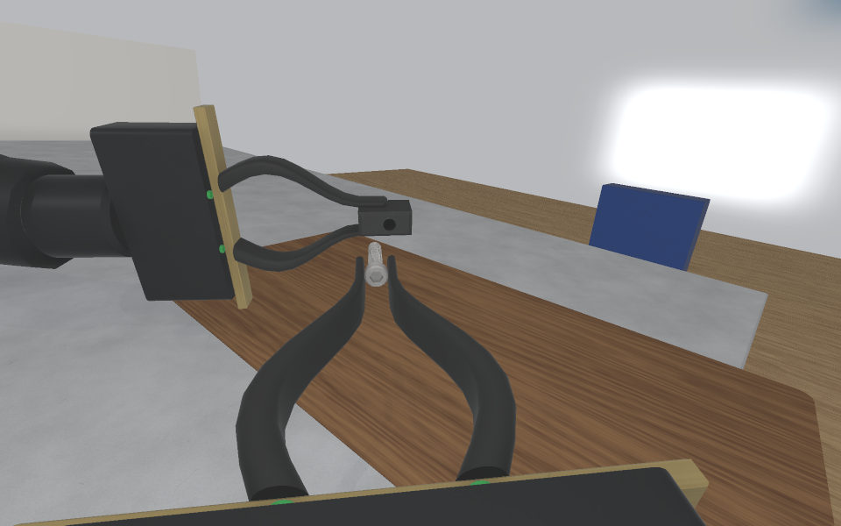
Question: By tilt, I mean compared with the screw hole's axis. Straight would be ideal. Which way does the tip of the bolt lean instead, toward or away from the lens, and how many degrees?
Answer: Away from the lens, 3°

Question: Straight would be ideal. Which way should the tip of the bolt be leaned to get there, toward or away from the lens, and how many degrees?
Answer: Toward the lens, 3°

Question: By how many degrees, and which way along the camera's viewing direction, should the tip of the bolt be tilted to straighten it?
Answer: 3° toward the camera

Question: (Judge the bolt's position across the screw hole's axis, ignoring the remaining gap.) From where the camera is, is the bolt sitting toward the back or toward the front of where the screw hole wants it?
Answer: front

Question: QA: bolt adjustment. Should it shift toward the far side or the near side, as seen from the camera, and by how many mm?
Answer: Far side, 10.7 mm

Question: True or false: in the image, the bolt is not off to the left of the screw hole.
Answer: False
